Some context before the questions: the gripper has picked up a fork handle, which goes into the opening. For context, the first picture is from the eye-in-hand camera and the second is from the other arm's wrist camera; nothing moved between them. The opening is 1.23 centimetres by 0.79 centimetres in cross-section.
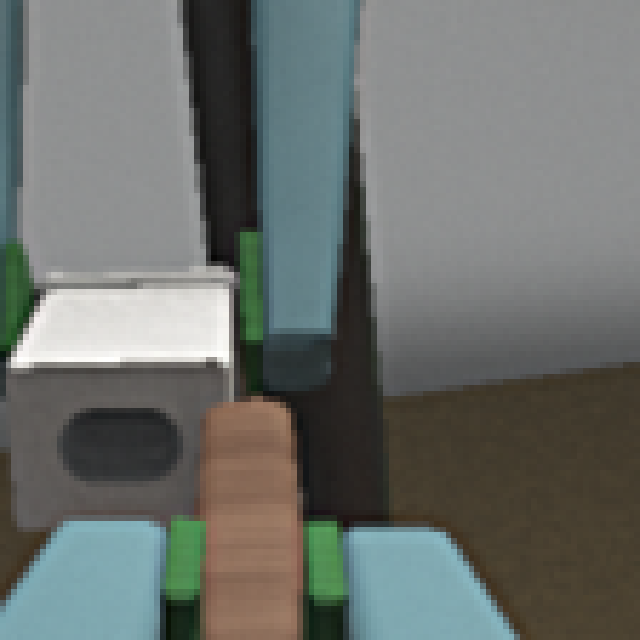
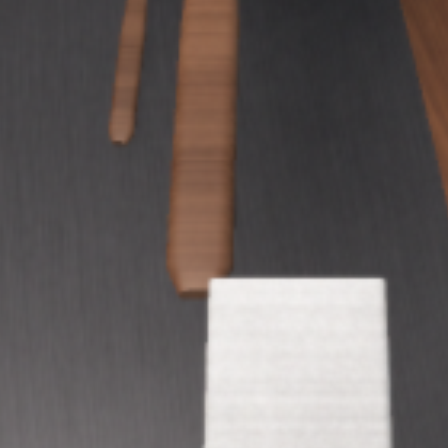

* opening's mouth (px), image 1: (120, 445)
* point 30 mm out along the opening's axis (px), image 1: (97, 545)
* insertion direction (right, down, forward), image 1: [0.01, -0.23, 0.97]
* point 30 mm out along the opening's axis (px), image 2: (296, 120)
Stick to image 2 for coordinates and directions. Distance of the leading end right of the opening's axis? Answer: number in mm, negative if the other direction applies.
-13
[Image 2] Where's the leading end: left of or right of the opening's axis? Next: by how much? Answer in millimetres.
13 mm left
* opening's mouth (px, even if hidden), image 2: (297, 309)
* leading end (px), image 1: (246, 413)
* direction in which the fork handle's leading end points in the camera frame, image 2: [0.00, 0.91, -0.42]
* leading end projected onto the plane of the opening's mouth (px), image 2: (198, 298)
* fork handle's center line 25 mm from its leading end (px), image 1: (247, 491)
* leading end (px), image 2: (198, 295)
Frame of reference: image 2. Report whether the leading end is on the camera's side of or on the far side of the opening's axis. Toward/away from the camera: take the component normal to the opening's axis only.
camera's side
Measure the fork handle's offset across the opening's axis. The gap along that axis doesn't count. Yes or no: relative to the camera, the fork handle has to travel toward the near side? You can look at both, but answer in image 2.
No
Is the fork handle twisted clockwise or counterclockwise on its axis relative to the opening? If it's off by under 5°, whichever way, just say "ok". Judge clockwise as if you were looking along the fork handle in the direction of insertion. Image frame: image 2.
ok
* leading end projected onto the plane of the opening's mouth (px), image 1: (246, 412)
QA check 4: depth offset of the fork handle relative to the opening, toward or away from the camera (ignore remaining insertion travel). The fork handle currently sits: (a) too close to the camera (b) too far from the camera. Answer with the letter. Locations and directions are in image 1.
a
